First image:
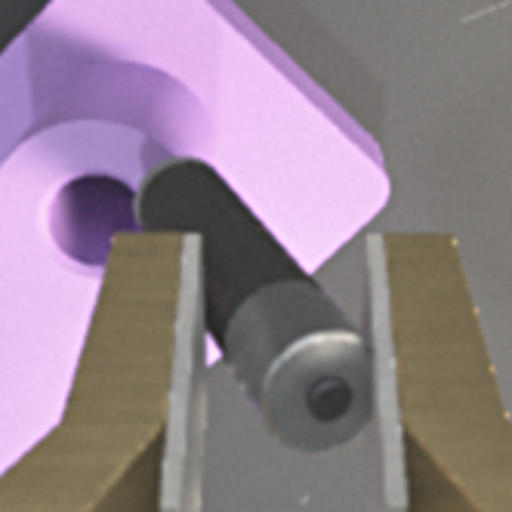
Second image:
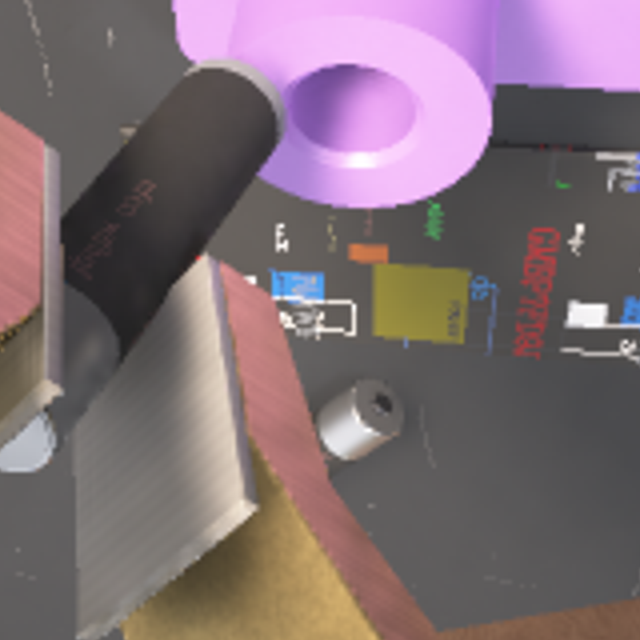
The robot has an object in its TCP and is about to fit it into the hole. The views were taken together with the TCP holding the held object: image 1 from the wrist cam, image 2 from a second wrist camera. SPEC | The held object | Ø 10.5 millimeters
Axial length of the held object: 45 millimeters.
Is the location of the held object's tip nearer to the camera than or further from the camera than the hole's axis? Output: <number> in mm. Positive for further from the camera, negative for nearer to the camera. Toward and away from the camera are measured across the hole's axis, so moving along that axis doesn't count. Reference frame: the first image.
-7
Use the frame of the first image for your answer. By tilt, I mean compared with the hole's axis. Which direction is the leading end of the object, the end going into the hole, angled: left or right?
left
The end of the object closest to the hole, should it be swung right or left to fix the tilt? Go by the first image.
It should be swung right.
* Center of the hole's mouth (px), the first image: x=96, y=224
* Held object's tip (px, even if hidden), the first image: x=180, y=199
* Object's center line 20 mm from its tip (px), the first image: x=234, y=271
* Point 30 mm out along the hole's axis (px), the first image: x=47, y=349
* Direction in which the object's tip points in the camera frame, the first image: [-0.33, -0.32, 0.89]
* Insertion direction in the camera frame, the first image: [0.00, -0.34, 0.94]
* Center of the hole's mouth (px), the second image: x=350, y=118
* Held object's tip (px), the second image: x=233, y=107
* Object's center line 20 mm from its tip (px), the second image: x=137, y=228
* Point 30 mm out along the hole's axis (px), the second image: x=311, y=388
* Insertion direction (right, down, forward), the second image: [0.22, -0.78, 0.58]
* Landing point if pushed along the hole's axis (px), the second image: x=239, y=80
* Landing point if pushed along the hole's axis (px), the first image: x=182, y=188
